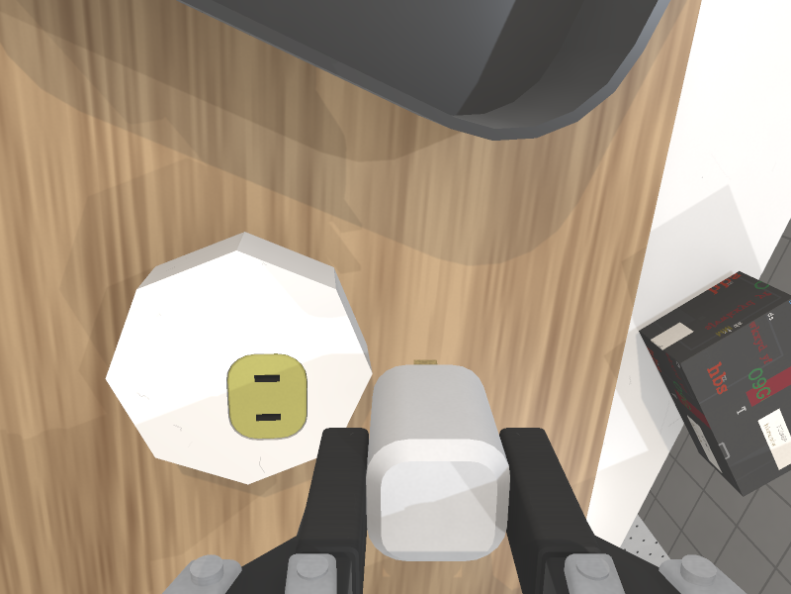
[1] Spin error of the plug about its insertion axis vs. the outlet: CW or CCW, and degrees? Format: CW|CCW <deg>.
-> CCW 2
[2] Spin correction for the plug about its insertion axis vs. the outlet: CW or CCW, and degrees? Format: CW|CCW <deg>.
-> CW 2
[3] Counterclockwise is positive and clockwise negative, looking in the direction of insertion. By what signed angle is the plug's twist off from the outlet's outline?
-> +2°
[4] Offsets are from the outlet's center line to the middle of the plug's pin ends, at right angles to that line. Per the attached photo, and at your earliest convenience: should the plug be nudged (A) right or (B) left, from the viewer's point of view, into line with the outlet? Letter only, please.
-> B
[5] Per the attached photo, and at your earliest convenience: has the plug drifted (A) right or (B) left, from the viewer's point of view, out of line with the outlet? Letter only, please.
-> A
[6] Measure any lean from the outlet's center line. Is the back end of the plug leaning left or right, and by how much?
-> Left, 7°
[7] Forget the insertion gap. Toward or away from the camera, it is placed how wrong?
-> Too much toward the camera
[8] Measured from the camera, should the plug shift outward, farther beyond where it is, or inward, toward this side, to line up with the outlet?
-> Outward
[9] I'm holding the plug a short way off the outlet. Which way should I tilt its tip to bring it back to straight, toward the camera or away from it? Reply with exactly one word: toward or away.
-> toward
